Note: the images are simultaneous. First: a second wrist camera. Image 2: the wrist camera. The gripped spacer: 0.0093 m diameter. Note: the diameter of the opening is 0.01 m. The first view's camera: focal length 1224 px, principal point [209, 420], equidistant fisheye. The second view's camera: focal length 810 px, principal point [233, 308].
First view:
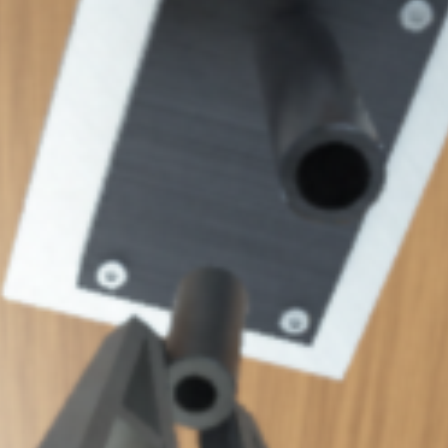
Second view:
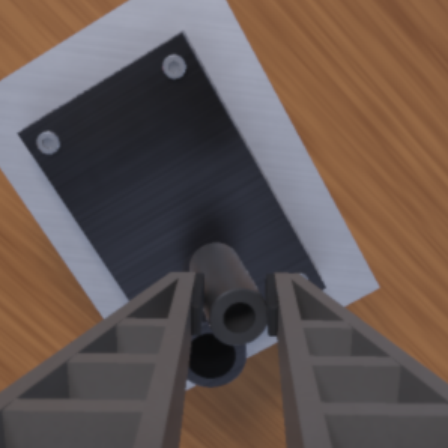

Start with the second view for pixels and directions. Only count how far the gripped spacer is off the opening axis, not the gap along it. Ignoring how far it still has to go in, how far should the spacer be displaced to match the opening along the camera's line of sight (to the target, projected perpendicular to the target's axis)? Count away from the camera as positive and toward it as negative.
+21.0 mm

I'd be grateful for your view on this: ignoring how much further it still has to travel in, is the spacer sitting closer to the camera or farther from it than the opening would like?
closer

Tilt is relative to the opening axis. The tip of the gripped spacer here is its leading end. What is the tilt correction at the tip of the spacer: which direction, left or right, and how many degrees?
Right, 8°

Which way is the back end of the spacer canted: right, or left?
It's canted right.

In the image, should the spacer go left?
Yes
